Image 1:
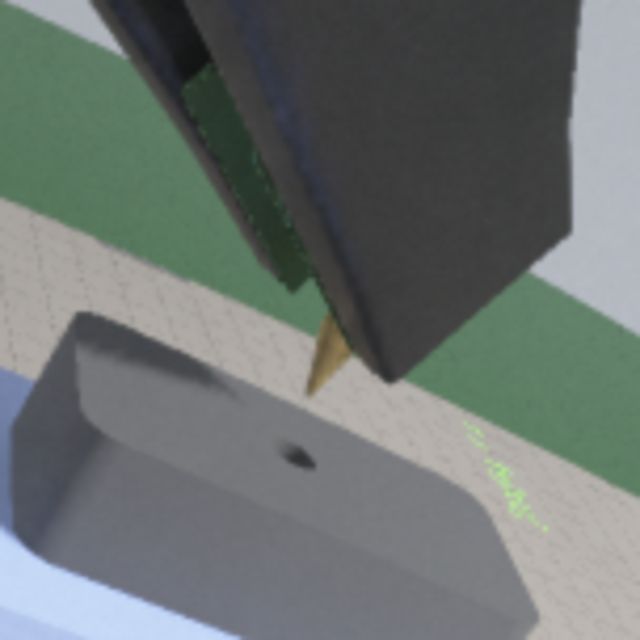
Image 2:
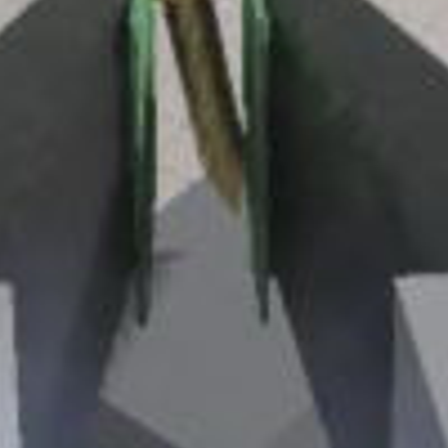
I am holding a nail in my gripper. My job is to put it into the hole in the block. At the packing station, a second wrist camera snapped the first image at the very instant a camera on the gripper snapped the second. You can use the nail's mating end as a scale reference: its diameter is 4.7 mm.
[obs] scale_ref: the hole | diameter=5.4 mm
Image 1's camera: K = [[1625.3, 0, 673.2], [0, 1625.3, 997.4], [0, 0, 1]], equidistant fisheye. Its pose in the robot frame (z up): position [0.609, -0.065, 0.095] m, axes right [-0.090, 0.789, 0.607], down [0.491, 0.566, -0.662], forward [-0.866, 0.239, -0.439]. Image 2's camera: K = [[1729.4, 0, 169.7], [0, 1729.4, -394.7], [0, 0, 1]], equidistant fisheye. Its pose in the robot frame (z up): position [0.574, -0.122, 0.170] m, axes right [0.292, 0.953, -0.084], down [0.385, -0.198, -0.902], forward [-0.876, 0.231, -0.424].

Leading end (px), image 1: (307, 396)
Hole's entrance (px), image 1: (291, 452)
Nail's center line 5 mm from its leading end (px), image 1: (332, 352)
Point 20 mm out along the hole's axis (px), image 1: (408, 283)
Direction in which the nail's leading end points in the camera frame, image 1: [-0.54, 0.73, 0.42]
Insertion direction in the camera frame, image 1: [-0.61, 0.66, 0.44]
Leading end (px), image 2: (236, 212)
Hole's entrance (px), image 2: (271, 257)
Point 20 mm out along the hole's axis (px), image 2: (260, 110)
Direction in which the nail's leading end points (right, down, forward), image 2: [0.18, 0.89, 0.41]
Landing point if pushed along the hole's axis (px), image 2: (239, 244)
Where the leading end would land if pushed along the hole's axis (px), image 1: (282, 433)
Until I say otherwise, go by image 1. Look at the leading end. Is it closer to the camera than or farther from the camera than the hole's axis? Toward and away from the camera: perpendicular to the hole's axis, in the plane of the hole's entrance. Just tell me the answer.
Farther
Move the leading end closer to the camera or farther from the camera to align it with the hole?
Closer
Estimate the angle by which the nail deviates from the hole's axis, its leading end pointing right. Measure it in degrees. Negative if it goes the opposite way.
5
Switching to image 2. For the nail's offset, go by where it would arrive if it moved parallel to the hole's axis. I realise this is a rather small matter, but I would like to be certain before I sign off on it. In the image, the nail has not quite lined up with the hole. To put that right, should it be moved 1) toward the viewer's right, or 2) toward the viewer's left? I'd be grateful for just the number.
1
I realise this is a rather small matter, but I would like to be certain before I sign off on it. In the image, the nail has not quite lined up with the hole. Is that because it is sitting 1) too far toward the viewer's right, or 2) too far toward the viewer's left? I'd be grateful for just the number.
2
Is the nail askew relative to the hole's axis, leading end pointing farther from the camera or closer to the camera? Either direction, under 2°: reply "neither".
neither
